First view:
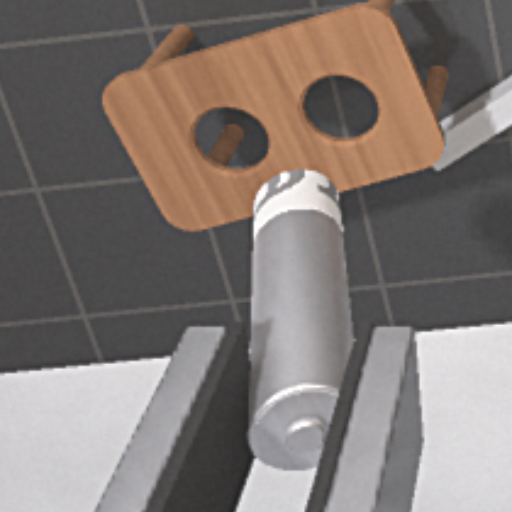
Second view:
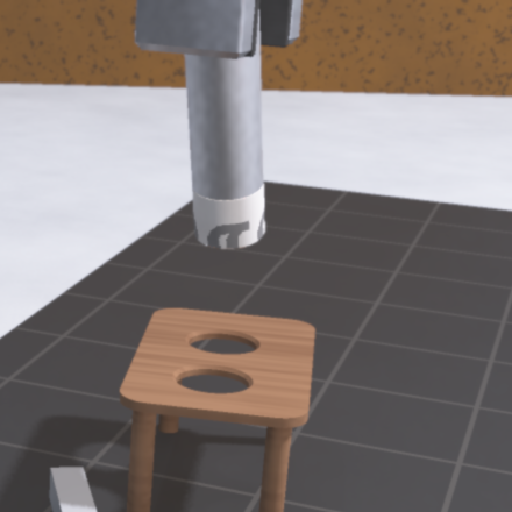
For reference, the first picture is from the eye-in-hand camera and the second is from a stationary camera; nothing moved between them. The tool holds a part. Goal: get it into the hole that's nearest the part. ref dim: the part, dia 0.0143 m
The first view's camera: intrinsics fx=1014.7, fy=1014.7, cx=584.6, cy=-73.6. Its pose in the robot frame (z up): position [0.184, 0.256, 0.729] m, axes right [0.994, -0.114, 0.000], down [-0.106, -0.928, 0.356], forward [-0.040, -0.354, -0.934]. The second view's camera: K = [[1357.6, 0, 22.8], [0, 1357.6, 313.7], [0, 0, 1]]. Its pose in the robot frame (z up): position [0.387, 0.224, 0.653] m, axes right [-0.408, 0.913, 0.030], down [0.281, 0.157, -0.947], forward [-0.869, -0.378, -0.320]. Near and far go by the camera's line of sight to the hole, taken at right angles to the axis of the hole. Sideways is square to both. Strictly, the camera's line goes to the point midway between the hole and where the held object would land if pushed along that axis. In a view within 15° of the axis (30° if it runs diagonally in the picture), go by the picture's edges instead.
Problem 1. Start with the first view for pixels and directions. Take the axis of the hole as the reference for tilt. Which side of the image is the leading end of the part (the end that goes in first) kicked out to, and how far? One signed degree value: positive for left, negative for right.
15°

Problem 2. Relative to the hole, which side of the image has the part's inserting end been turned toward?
Left

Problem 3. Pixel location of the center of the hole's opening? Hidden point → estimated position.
(340, 111)

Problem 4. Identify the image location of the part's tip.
(297, 203)

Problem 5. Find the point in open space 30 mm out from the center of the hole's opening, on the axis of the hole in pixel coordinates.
(301, 200)

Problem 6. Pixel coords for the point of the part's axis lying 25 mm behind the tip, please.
(300, 300)

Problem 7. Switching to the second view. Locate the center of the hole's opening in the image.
(212, 378)

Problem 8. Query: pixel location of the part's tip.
(229, 232)

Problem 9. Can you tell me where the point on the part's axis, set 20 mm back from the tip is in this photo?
(226, 145)

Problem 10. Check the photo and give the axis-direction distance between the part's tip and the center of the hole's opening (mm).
33

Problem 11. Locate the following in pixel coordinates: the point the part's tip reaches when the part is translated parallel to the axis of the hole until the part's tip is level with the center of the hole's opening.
(217, 379)

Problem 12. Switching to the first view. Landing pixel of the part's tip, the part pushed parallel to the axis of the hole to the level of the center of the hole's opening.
(339, 106)

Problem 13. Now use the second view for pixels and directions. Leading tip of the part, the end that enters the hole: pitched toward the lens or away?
Away

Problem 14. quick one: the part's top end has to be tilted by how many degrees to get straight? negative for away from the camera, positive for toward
-15°

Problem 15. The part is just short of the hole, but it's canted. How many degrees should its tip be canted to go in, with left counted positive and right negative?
+6°
